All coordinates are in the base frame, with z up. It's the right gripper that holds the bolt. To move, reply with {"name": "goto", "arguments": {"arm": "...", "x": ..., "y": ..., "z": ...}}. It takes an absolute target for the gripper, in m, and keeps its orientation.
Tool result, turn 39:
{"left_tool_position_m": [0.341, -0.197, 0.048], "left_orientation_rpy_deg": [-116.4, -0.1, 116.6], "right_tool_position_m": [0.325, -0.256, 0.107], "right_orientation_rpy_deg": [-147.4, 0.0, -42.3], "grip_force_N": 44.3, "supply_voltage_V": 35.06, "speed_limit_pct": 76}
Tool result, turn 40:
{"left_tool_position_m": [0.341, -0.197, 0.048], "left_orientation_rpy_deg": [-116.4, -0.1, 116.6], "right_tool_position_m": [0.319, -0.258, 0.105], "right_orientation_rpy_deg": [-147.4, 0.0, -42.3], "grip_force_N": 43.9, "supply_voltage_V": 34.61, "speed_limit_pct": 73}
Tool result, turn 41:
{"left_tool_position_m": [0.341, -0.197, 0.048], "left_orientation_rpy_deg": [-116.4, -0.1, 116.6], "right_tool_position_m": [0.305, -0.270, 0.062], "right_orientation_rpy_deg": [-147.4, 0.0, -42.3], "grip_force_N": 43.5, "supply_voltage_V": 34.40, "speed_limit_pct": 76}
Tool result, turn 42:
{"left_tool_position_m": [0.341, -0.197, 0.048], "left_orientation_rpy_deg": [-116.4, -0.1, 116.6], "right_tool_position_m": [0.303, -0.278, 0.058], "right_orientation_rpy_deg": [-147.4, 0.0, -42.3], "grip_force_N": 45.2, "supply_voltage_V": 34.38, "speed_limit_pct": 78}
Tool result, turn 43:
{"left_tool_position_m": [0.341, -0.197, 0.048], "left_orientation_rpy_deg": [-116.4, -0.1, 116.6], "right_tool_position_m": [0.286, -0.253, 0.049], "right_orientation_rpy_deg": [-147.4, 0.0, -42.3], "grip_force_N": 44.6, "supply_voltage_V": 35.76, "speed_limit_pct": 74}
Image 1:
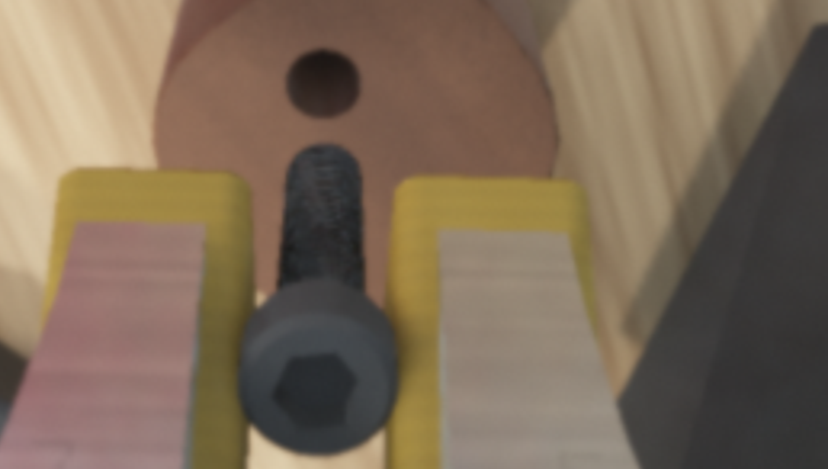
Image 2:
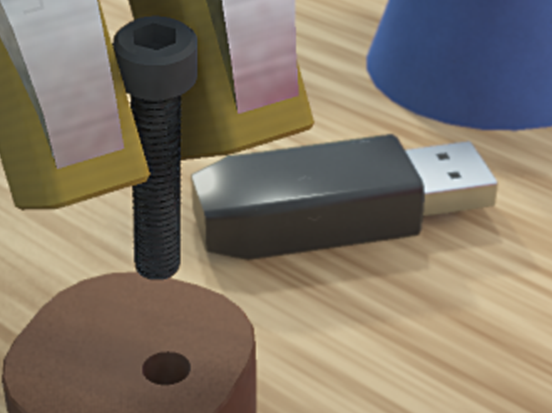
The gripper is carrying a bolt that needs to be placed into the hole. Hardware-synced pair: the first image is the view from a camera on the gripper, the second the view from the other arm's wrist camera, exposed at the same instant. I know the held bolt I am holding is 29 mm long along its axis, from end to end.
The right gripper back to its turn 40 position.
{"name": "goto", "arguments": {"arm": "right", "x": 0.319, "y": -0.258, "z": 0.105}}

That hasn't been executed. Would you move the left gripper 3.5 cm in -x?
{"name": "goto", "arguments": {"arm": "left", "x": 0.306, "y": -0.197, "z": 0.048}}
